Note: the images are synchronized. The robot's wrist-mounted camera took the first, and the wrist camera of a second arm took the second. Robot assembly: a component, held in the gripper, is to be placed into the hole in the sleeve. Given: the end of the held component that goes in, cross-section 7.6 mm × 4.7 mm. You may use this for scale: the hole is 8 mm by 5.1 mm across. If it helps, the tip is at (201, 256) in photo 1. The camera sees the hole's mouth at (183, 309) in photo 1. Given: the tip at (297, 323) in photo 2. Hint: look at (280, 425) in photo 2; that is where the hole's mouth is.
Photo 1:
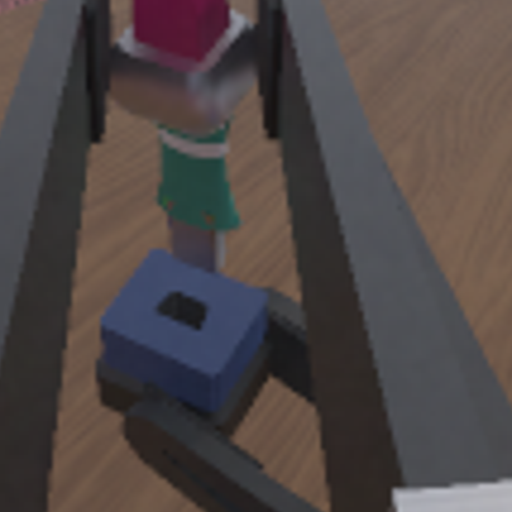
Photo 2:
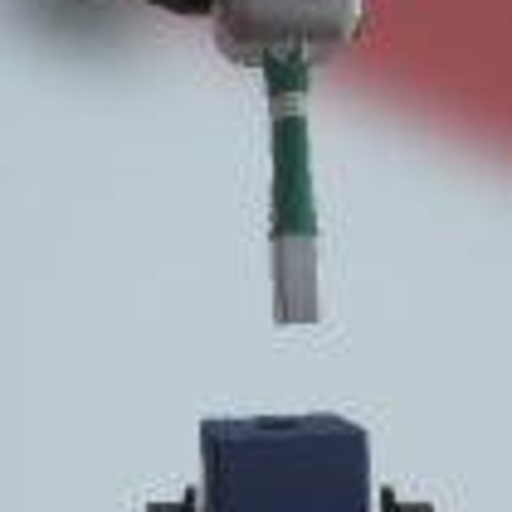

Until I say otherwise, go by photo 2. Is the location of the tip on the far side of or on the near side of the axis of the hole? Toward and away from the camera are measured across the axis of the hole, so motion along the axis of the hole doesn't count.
Near side
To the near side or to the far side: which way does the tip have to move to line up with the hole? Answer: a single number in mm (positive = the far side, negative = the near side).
1.5
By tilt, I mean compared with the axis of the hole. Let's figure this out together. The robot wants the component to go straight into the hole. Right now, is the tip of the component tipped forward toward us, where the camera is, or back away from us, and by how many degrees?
Forward toward us, 3.5 degrees.
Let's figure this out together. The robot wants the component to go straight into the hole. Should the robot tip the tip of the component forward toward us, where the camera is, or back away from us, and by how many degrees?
Back away from us, 3.5 degrees.
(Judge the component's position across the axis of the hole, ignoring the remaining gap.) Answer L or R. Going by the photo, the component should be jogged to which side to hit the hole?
L
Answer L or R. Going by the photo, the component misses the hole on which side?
R
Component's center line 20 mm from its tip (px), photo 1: (193, 162)
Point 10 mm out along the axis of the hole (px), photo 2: (277, 341)
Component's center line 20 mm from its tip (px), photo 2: (290, 154)
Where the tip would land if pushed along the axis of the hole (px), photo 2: (300, 426)
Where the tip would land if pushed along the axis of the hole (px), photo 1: (201, 303)
